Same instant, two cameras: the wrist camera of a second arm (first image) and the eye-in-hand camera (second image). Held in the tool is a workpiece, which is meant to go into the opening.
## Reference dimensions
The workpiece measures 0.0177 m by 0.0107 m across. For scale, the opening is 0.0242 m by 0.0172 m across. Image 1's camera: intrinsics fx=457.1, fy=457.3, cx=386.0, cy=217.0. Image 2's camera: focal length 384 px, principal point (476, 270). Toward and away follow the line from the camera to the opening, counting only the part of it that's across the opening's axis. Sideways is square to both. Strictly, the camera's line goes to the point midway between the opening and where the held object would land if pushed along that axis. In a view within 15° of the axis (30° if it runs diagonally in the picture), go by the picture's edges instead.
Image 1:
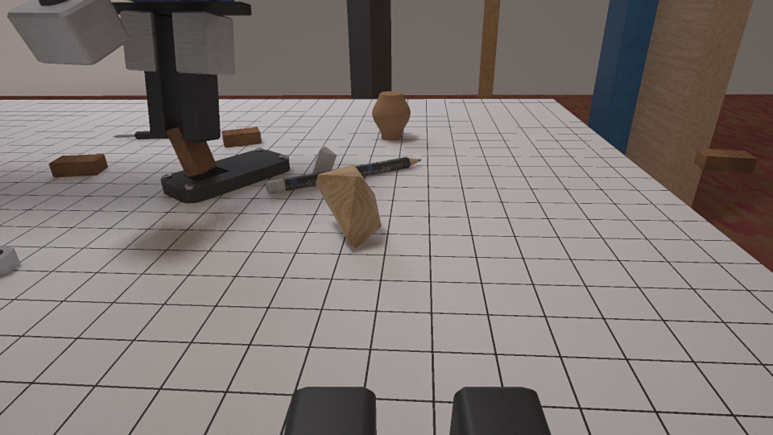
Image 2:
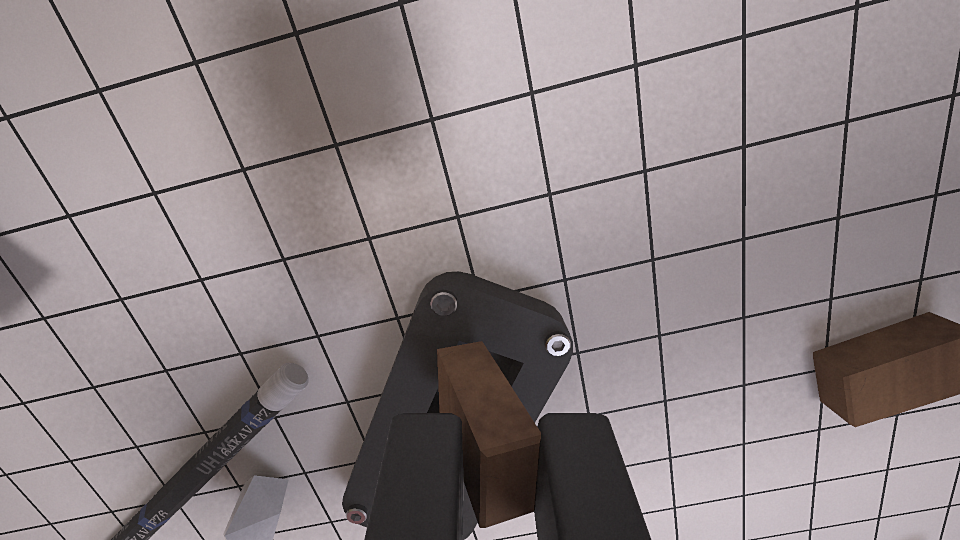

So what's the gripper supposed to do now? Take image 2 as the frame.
Swing the workpiece's tail end 18° left, pivoting on its tip. Turn it 22° clockwise, as seen from its tail end. Move the workpiece 3.5 mm right and 7.2 mm farther from the camera. Then push it straight in.
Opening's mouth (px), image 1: (206, 173)
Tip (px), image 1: (202, 172)
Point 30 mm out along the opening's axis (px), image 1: (198, 129)
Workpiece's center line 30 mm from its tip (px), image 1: (182, 127)
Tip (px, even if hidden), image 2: (459, 375)
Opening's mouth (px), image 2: (473, 390)
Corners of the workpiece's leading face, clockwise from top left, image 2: (439, 349), (477, 342), (477, 398), (441, 406)
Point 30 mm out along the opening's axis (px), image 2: (473, 496)
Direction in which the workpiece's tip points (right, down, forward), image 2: [-0.32, -0.35, 0.88]
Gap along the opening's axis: 3.7 mm
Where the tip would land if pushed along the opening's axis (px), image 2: (459, 366)
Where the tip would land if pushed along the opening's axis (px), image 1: (203, 177)
